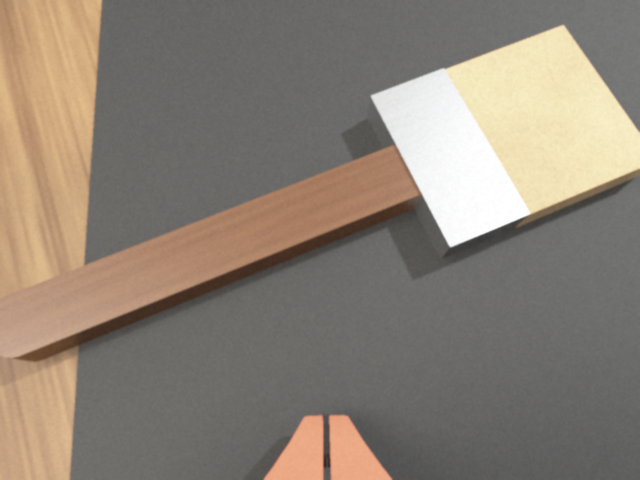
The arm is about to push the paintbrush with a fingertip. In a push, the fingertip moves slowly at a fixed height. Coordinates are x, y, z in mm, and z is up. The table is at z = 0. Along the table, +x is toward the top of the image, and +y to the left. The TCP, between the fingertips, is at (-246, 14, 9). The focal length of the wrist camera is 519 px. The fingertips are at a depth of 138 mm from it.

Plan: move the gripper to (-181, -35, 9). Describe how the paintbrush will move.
It slides, and turns counterclockwise by about 10° (seen from above).

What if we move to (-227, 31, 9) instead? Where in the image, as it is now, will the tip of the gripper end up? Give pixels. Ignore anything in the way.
(262, 349)

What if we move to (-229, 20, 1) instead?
(302, 359)

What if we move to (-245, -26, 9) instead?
(473, 419)
